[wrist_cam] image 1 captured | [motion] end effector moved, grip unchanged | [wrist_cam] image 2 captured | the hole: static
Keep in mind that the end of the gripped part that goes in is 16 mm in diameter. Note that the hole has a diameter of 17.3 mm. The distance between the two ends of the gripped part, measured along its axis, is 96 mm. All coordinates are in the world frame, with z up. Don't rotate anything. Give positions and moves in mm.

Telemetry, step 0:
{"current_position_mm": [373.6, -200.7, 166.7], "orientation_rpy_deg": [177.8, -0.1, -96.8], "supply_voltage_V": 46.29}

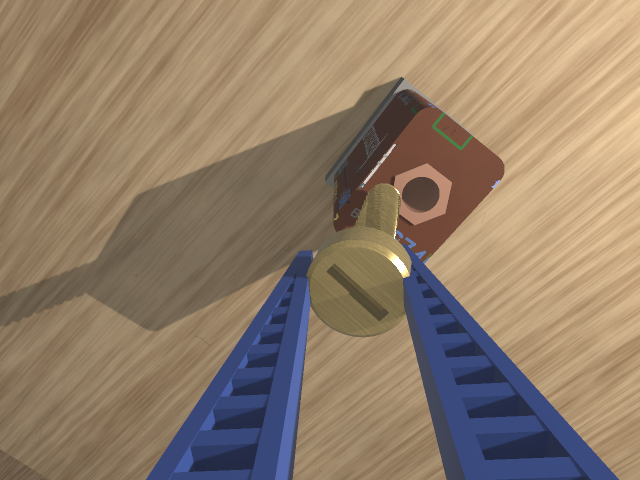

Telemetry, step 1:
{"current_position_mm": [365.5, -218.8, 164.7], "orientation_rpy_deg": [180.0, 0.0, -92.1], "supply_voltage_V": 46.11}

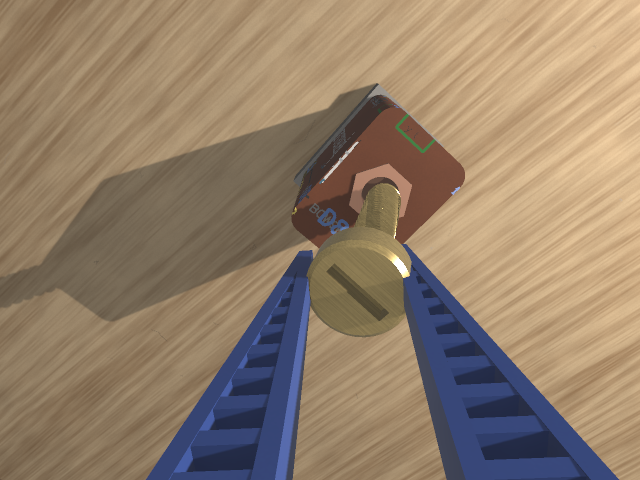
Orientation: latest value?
[180.0, 0.0, -92.1]
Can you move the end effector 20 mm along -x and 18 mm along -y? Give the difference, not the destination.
[-20.0, -18.0, 0.0]
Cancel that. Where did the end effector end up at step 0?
[373.6, -200.7, 166.7]
